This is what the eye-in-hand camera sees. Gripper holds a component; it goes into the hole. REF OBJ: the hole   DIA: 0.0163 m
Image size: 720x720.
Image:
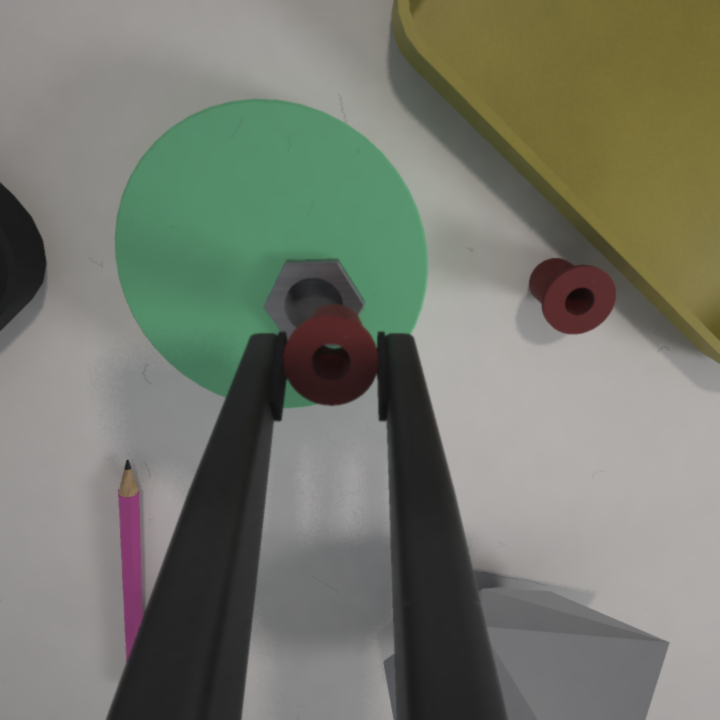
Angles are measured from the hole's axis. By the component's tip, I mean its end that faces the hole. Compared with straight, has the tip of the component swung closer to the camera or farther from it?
farther
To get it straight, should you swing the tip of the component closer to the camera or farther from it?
closer
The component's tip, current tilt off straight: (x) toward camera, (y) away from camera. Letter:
y
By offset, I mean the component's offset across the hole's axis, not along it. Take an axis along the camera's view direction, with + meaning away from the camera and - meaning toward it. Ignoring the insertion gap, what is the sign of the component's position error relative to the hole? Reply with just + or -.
+
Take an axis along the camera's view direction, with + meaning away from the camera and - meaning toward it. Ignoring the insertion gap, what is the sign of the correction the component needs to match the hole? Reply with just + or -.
-
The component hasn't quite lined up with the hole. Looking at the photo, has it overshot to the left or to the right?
It has overshot to the right.
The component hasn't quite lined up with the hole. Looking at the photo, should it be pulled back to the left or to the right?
It should be pulled back to the left.
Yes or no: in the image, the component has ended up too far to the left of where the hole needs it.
No
